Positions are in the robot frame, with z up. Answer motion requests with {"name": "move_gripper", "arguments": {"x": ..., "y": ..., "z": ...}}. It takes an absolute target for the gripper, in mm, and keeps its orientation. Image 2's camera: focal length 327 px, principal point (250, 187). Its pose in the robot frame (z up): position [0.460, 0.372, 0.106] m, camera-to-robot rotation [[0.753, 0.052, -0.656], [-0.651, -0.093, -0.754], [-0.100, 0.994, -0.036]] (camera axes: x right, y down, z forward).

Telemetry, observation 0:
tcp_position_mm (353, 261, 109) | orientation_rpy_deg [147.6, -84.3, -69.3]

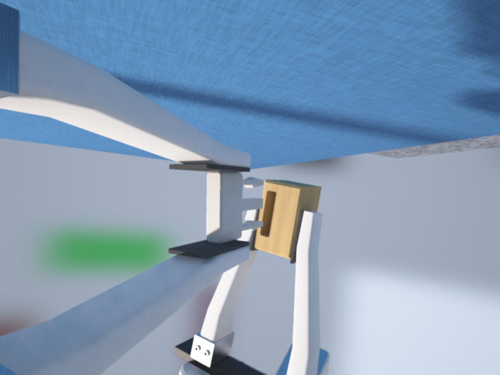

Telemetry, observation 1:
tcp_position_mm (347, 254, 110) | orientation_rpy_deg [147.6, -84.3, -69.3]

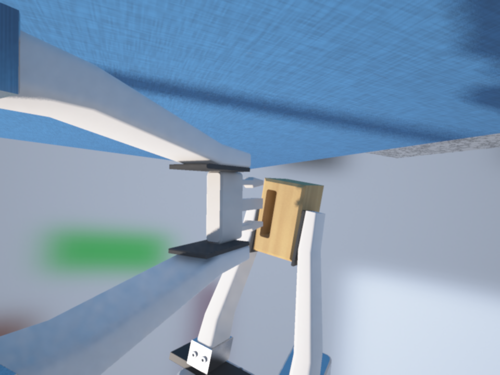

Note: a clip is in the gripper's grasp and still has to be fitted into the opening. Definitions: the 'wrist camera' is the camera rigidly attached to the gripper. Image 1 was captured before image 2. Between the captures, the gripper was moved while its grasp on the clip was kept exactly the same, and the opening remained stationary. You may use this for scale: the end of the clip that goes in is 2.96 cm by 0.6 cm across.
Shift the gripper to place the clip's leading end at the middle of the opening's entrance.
{"name": "move_gripper", "arguments": {"x": 341, "y": 236, "z": 116}}

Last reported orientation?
[147.6, -84.3, -69.3]
